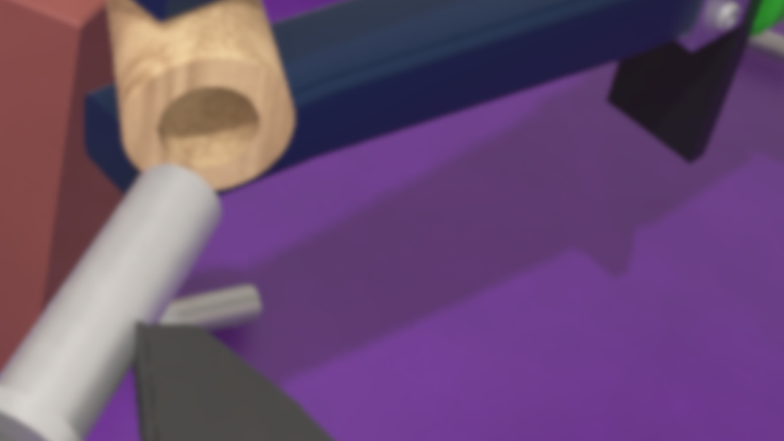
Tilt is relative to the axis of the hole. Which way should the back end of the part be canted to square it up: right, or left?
It should be canted right.
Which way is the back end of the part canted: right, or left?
It's canted left.
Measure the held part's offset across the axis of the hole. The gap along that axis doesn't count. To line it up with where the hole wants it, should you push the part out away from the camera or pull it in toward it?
Push out
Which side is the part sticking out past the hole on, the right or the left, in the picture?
left
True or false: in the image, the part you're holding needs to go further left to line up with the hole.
False
